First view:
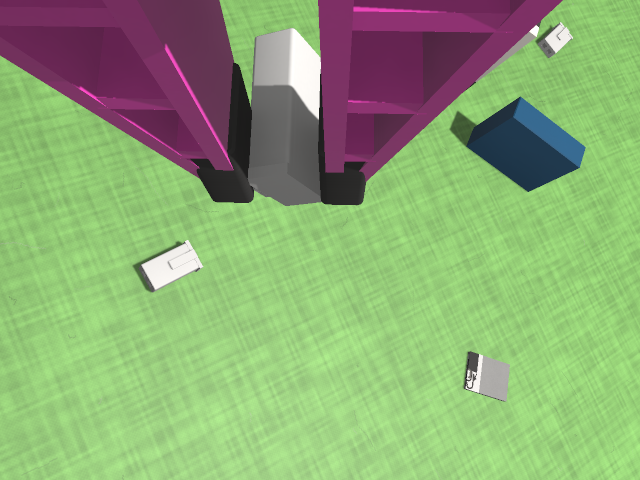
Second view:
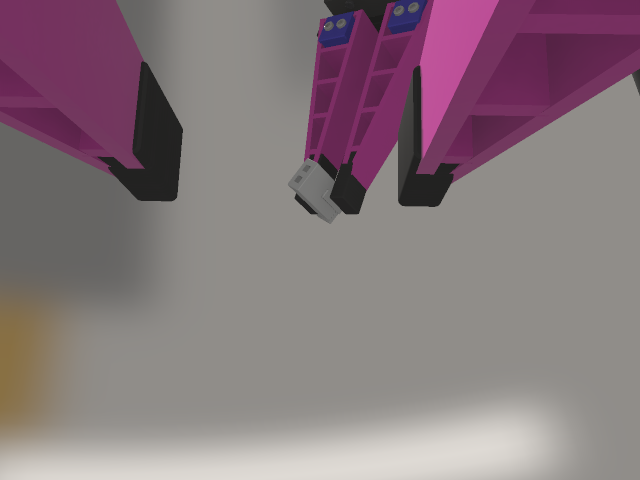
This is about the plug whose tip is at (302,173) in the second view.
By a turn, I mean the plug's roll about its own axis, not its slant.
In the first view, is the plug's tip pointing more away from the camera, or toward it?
away
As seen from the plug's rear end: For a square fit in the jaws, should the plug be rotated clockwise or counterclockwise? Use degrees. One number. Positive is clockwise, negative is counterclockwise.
24
